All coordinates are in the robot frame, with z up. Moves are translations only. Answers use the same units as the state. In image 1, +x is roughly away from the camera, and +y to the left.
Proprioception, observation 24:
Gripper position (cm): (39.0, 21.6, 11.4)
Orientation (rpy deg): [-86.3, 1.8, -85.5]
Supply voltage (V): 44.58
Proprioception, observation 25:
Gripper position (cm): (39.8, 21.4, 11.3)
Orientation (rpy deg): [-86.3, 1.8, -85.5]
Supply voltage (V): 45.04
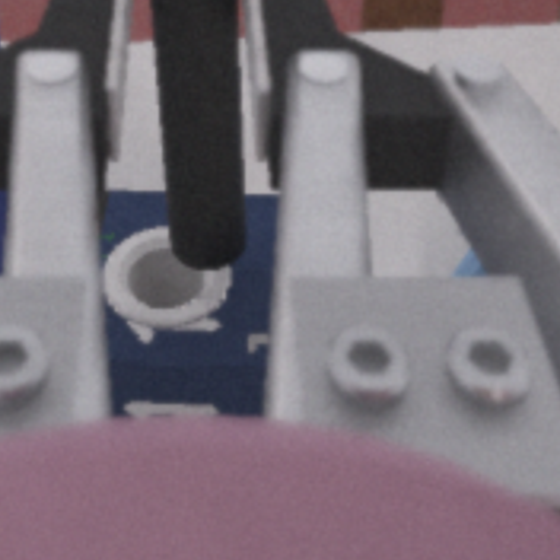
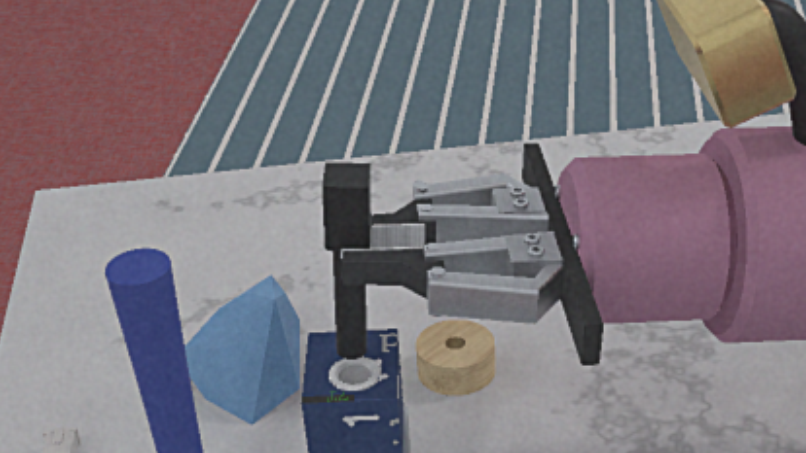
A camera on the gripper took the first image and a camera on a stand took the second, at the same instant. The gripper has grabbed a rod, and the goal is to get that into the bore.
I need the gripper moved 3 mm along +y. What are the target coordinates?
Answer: (39.8, 21.7, 11.3)
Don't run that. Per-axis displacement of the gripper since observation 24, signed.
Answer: (0.8, -0.2, -0.1)
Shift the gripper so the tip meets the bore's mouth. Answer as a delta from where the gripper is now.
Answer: (-0.1, 0.6, -0.5)
